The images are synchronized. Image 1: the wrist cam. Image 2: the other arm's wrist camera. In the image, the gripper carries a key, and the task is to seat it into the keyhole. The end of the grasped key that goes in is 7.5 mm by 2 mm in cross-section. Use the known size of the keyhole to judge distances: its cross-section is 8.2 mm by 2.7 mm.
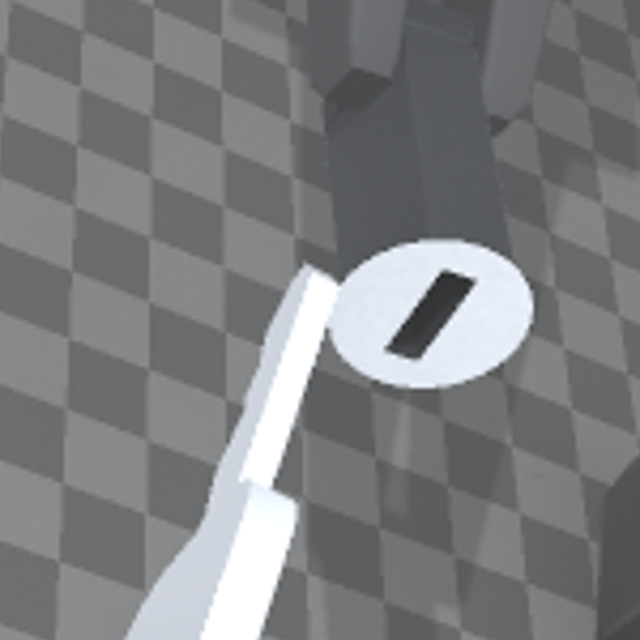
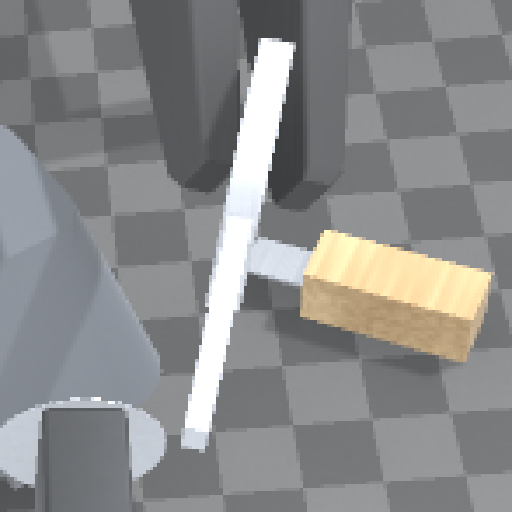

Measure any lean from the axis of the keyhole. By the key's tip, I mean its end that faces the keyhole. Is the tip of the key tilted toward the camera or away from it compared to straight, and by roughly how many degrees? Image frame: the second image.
Toward the camera, 12°

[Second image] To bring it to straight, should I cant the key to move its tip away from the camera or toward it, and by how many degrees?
Tip away from the camera, 12°

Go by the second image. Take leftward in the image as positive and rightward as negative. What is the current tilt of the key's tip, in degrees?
12°

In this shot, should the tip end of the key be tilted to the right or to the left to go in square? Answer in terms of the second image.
It should be tilted to the right.

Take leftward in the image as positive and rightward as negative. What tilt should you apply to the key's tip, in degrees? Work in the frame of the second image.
-12°

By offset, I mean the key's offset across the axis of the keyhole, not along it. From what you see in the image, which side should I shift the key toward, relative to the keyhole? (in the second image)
The left

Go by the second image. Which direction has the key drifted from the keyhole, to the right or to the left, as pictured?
It has drifted to the right.
